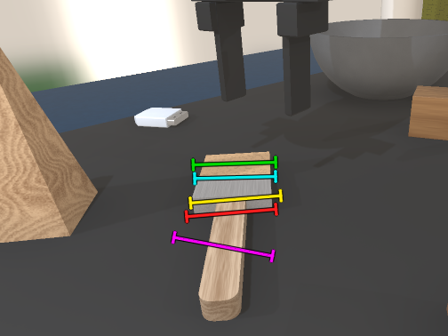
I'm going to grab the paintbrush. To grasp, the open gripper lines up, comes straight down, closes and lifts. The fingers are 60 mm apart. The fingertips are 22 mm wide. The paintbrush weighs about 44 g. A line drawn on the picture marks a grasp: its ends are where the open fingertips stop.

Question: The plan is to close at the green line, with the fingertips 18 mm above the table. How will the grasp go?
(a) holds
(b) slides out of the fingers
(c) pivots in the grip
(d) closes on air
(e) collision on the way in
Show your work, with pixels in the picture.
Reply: Open fingertips: [193, 164] and [275, 162]
Way in: clear.
Between the pads: nothing. They close 6 mm short of it.
Answer: d
